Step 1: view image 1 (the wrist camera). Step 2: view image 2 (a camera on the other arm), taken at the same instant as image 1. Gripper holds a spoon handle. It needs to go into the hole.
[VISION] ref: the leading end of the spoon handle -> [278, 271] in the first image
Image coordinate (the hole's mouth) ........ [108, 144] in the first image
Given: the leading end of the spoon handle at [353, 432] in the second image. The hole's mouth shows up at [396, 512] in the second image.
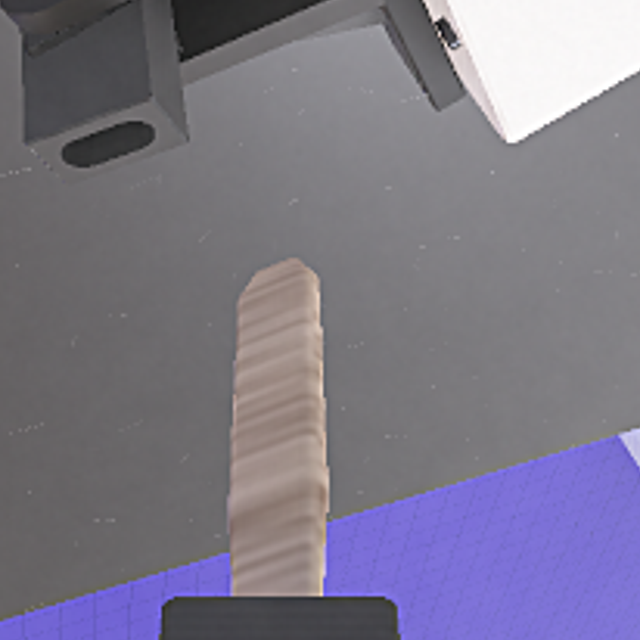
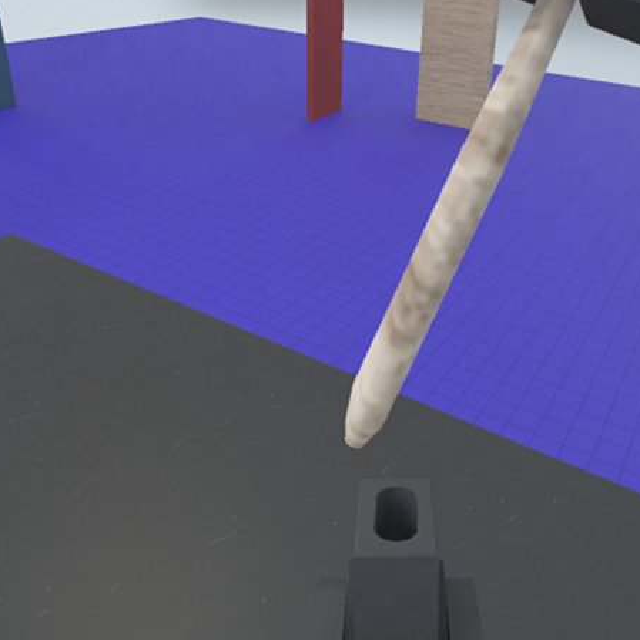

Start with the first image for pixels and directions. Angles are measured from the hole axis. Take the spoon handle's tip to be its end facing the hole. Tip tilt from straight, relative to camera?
23° away from the camera.
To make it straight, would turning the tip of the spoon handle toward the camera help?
Yes
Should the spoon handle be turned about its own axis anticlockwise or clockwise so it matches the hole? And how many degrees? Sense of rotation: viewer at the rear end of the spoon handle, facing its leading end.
4° clockwise
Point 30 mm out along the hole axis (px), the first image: [125, 351]
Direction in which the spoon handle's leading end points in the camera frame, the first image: [0.00, -0.45, 0.89]
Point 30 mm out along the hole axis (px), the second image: [396, 324]
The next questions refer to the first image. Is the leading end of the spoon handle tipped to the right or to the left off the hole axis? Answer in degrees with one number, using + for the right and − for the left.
8
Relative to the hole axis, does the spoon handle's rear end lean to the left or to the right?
Left
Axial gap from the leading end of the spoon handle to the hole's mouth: 23.4 mm
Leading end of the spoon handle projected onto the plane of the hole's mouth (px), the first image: [251, 117]
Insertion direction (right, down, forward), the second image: [0.00, 0.98, 0.19]
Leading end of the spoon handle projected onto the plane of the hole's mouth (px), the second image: [356, 606]
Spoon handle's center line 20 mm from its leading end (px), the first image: [278, 388]
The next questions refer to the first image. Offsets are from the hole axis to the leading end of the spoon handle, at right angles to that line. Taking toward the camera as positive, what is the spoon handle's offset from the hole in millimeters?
1.7 mm
